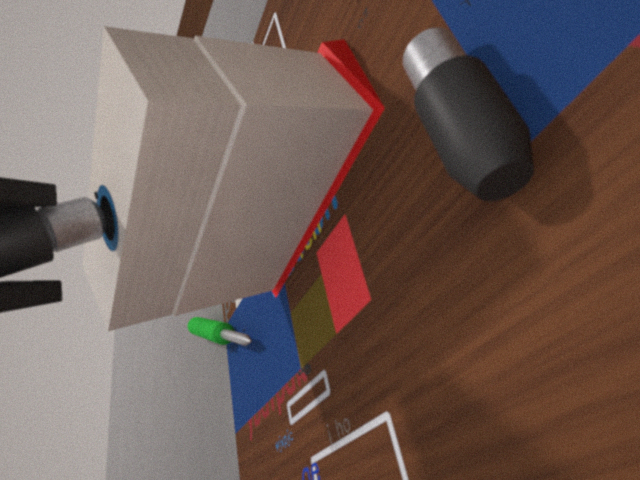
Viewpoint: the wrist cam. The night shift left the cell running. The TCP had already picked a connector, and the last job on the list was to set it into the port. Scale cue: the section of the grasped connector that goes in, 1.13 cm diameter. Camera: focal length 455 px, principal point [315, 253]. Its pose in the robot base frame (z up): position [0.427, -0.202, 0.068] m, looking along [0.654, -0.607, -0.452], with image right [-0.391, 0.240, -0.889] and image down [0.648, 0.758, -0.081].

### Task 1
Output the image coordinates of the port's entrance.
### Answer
[107, 218]
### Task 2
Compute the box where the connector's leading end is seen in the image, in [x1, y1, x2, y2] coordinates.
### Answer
[91, 201, 105, 230]
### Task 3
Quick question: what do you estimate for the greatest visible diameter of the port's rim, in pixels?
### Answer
46
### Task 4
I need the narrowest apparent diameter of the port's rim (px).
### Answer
13
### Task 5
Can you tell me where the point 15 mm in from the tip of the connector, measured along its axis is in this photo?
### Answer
[35, 233]
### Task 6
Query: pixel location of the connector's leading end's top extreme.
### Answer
[93, 201]
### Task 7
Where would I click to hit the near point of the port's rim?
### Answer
[113, 217]
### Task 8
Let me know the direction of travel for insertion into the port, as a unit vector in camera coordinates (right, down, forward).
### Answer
[0.76, -0.17, 0.62]
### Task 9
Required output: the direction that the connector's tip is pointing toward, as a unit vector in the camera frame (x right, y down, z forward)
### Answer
[0.69, -0.33, 0.64]
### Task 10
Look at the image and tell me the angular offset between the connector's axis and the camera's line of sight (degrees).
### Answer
72
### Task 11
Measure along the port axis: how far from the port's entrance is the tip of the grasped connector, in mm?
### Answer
1.9 mm
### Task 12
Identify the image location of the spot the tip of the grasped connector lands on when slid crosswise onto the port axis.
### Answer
[99, 219]
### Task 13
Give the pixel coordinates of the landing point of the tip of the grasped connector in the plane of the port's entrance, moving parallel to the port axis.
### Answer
[106, 215]
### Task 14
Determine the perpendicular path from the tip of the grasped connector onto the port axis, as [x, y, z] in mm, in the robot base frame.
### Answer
[0.2, 0.9, -0.3]
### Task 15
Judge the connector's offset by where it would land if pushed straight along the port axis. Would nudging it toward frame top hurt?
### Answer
Yes
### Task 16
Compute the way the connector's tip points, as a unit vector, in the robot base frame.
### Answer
[-0.07, -0.48, -0.88]
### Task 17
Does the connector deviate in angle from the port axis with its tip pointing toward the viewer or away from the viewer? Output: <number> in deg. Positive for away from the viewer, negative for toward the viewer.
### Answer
4
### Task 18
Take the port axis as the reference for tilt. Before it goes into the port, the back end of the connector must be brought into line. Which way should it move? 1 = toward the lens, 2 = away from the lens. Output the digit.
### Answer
2
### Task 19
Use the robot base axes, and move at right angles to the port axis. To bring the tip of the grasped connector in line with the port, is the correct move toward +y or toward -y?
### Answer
+y
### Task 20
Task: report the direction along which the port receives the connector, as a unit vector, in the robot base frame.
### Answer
[0.00, -0.32, -0.95]
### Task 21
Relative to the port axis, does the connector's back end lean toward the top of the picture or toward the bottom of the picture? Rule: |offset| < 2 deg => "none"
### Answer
down
